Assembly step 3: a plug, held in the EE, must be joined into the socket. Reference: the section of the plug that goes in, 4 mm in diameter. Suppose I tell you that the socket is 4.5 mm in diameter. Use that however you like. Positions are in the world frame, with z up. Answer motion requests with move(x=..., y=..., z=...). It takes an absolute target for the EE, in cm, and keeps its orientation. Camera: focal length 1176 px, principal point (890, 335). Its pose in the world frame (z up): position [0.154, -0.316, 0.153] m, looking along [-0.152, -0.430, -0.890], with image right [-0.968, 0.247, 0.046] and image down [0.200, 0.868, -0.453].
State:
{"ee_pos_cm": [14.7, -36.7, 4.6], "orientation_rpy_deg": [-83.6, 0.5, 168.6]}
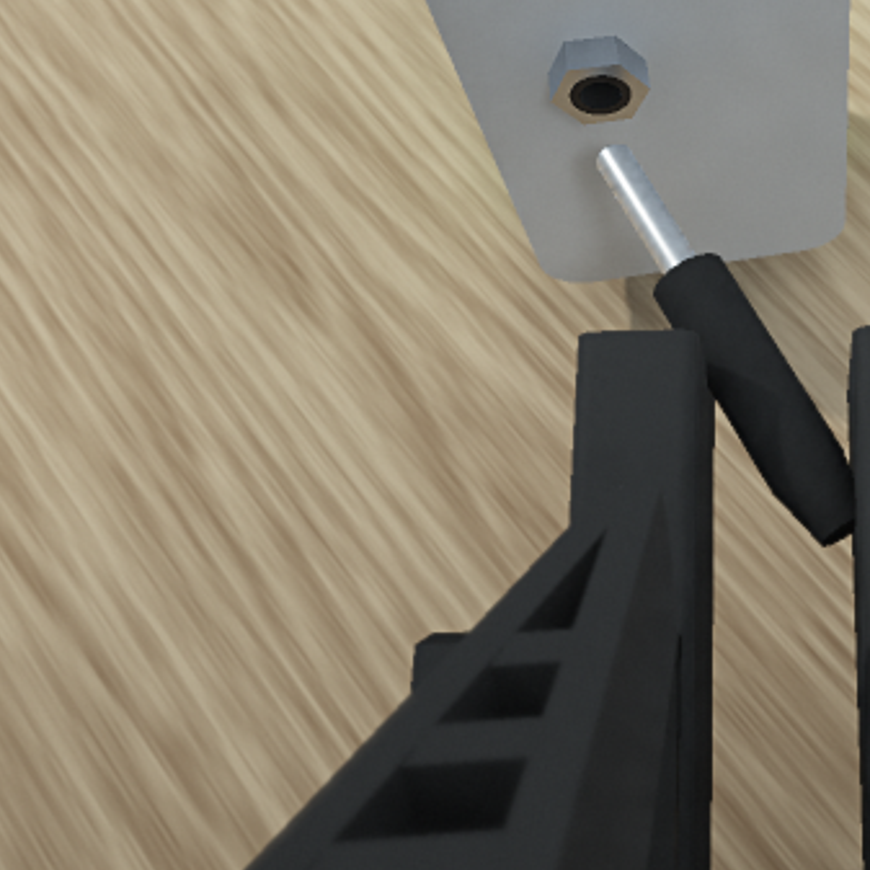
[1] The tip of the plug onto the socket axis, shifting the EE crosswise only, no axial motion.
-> move(x=14.7, y=-36.7, z=4.9)

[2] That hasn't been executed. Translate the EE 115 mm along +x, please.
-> move(x=26.2, y=-36.7, z=4.6)

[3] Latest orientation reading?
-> [-83.6, 0.5, 168.6]
